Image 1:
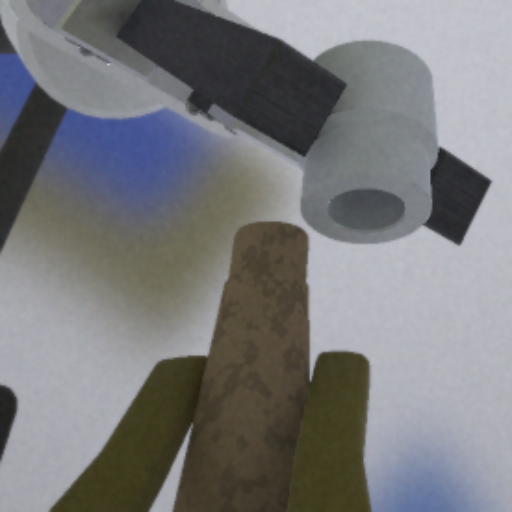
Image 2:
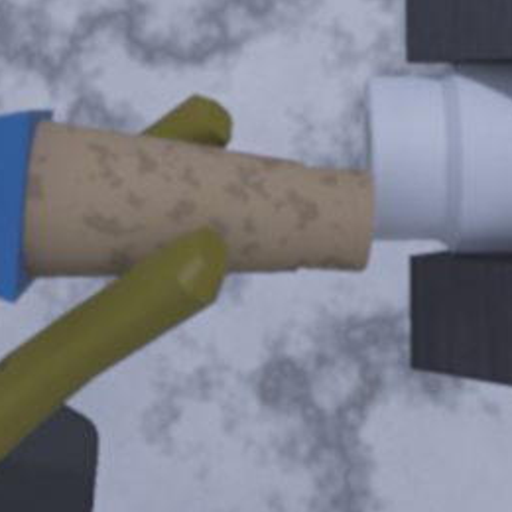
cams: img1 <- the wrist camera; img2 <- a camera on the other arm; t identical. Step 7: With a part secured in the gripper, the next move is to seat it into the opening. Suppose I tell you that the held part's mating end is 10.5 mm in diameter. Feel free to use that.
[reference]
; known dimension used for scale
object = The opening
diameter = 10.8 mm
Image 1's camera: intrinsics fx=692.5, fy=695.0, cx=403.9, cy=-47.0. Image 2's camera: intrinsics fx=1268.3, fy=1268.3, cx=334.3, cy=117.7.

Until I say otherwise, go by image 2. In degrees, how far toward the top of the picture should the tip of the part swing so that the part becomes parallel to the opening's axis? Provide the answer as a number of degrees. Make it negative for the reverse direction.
5
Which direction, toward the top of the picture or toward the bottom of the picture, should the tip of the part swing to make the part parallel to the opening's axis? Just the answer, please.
Up
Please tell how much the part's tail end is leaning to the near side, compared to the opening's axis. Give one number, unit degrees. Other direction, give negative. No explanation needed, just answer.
6
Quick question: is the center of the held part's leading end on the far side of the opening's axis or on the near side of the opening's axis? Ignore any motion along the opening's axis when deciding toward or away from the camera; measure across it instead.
Near side
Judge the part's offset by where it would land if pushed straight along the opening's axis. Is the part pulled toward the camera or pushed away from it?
pulled
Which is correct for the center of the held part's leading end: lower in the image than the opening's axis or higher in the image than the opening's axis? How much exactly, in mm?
7 mm lower
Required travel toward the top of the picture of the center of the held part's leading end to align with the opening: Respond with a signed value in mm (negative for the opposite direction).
7
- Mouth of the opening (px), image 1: [366, 211]
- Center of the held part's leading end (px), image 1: [272, 235]
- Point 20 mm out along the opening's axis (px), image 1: [364, 369]
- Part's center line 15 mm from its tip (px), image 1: [259, 354]
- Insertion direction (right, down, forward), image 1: [-0.03, -0.63, 0.77]
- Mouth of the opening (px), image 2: [367, 159]
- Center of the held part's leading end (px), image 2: [367, 221]
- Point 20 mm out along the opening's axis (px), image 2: [189, 161]
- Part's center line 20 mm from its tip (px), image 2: [170, 208]
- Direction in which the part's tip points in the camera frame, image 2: [0.99, 0.08, 0.11]
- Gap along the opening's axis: 1 mm
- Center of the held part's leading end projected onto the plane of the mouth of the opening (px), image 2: [374, 221]
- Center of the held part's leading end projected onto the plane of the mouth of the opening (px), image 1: [272, 230]
